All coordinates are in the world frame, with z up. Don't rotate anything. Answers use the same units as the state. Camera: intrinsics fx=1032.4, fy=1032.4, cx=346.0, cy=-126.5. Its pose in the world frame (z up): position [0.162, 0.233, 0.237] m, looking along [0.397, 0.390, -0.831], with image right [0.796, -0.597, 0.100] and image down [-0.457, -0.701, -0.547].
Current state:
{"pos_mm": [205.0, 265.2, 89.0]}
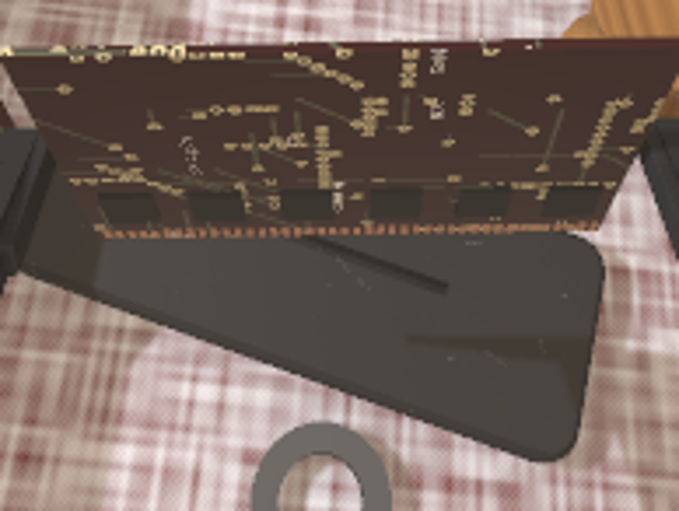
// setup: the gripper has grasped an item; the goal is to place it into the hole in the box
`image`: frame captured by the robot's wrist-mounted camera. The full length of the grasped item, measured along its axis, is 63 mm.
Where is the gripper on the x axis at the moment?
205.0
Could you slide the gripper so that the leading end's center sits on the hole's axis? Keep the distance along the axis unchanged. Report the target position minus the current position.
[-3.4, 19.9, 0.0]
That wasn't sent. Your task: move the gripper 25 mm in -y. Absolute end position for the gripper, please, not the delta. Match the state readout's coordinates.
[205.0, 240.2, 89.0]
